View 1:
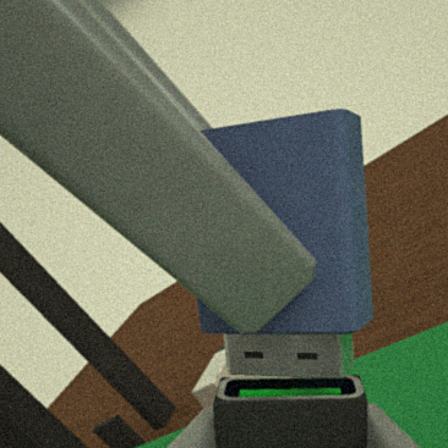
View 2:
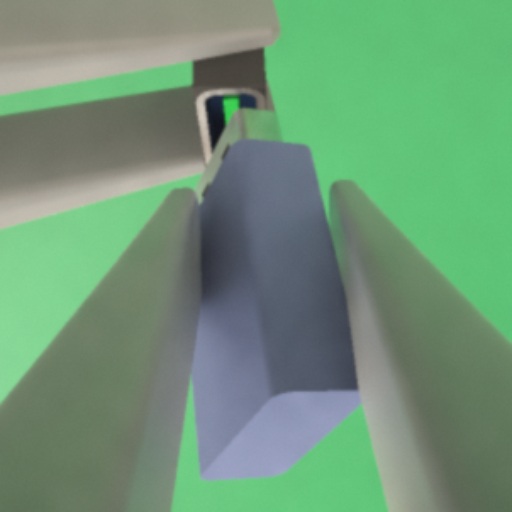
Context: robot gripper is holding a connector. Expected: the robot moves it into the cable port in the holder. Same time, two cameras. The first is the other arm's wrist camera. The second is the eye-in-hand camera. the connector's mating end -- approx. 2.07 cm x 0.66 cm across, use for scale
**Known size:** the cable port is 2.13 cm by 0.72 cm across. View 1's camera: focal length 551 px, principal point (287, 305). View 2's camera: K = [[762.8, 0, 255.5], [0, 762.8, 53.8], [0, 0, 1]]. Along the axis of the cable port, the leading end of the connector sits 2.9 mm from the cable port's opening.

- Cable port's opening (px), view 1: (290, 387)
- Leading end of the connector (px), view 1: (289, 370)
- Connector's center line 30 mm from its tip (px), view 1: (273, 183)
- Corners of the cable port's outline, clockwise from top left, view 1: (227, 379), (352, 377), (357, 395), (222, 397)
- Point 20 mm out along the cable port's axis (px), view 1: (287, 267)
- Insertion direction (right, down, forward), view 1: [0.02, 0.96, 0.27]
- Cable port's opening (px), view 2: (234, 137)
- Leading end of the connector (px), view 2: (234, 154)
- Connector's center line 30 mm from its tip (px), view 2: (266, 362)
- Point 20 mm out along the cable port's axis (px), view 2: (237, 267)
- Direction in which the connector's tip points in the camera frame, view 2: [-0.14, -0.72, 0.68]
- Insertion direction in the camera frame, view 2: [-0.04, -0.77, 0.63]
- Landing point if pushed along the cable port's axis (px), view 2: (234, 137)
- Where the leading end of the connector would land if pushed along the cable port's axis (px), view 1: (290, 387)
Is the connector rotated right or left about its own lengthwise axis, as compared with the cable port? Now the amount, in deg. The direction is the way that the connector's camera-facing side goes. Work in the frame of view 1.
Left, 22 degrees
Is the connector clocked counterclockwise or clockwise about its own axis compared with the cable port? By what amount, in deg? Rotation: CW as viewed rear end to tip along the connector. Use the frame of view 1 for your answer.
Clockwise, 22 degrees
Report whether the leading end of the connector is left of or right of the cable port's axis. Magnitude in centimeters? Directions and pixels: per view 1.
0.00 cm
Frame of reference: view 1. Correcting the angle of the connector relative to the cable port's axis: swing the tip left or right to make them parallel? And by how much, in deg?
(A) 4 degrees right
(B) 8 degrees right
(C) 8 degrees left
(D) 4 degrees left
D
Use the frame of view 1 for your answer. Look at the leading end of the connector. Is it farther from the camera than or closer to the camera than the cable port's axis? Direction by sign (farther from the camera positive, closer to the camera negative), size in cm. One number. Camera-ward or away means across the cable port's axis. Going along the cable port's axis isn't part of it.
0.00
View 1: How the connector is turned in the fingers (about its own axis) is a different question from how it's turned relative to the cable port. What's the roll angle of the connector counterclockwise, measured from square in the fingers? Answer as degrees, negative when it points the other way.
-22
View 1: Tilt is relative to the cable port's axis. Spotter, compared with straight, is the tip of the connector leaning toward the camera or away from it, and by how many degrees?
Toward the camera, 6°
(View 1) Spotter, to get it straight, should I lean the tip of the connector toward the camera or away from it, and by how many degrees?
Away from the camera, 6°
